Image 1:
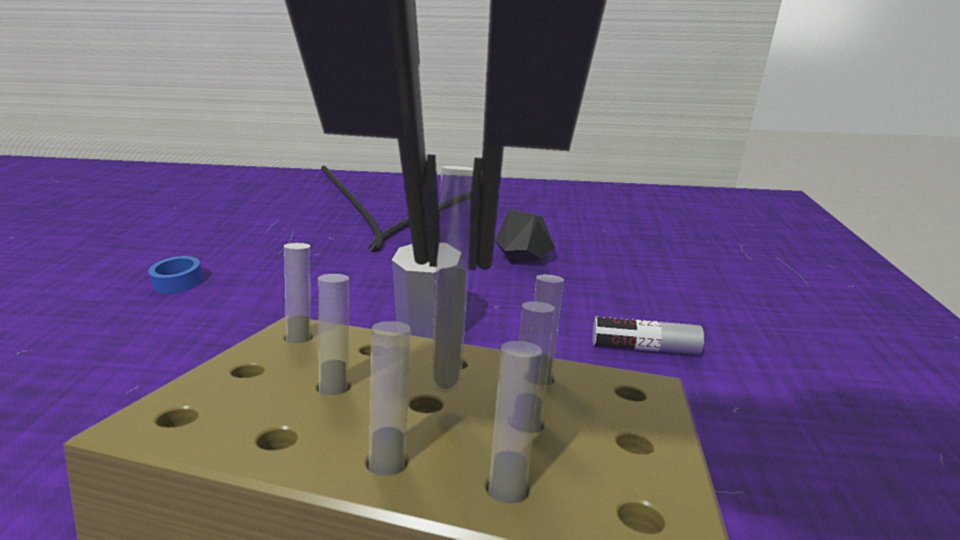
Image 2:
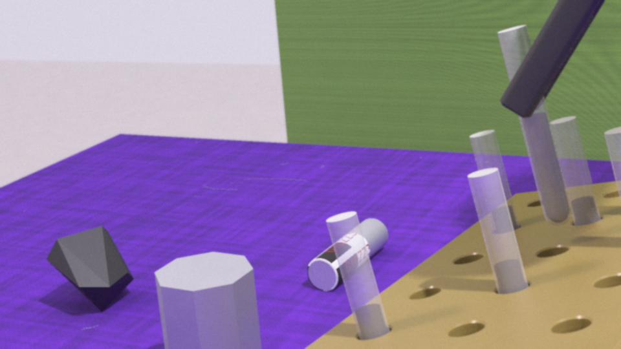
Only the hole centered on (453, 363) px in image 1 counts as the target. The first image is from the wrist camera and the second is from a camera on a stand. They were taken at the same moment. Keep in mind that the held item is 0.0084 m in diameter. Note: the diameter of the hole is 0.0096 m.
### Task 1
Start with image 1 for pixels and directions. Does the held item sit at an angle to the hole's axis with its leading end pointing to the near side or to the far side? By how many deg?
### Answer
0 degrees
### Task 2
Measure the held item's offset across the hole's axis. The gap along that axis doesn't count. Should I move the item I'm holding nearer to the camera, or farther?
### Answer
I should move it farther.
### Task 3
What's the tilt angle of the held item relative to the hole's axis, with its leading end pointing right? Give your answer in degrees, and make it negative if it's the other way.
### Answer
0
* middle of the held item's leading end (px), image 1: (445, 390)
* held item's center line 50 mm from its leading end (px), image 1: (456, 210)
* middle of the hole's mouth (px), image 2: (468, 258)
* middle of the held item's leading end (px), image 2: (560, 224)
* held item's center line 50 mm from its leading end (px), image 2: (520, 63)
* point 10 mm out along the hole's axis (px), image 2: (460, 228)
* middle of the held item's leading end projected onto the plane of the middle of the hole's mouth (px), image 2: (565, 243)
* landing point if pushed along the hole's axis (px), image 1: (444, 410)
